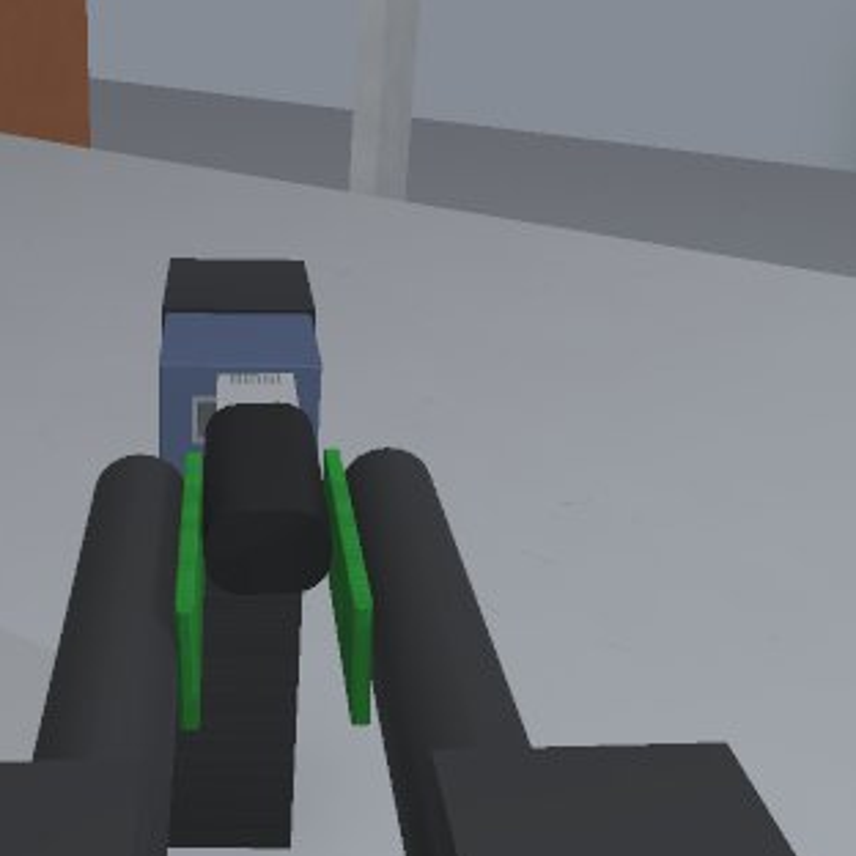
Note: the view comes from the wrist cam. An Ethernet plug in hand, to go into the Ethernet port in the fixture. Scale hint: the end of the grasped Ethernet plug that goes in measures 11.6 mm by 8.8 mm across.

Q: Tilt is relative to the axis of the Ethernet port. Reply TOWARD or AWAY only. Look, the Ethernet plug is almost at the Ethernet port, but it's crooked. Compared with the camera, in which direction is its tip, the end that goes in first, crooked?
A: AWAY
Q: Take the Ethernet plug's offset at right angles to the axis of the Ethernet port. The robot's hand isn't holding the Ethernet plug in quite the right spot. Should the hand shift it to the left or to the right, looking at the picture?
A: It should shift it to the left.
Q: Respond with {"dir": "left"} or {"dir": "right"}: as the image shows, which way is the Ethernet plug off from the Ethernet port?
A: {"dir": "right"}
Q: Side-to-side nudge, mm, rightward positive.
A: -4.2 mm
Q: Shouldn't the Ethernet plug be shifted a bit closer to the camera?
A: No
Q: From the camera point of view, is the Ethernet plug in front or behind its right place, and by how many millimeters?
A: In front, 14.7 mm
